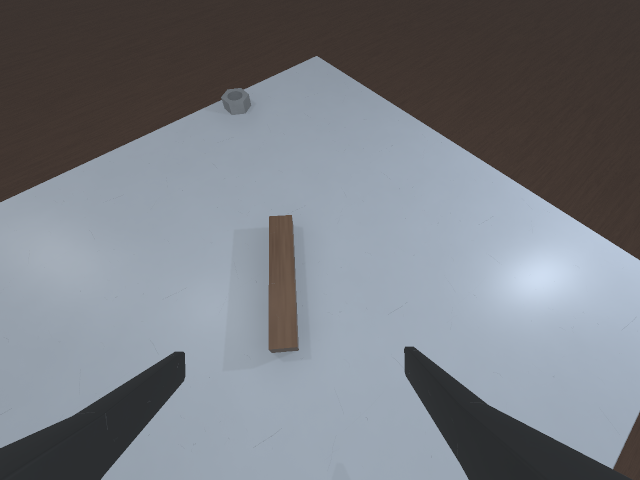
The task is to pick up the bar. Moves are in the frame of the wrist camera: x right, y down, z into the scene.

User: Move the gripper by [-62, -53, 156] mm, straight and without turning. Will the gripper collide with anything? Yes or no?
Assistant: No

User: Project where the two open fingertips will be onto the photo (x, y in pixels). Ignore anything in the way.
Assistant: [199, 247] and [301, 245]

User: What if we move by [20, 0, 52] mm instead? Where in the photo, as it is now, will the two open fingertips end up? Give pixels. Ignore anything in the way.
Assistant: [252, 330] and [410, 327]

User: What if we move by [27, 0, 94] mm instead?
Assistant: [273, 313] and [402, 310]

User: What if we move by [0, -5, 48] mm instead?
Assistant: [220, 325] and [382, 321]

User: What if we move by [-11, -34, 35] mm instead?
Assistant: [195, 283] and [369, 280]

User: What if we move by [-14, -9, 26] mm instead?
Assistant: [184, 328] and [367, 324]

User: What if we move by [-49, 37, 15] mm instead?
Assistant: [108, 420] and [307, 415]
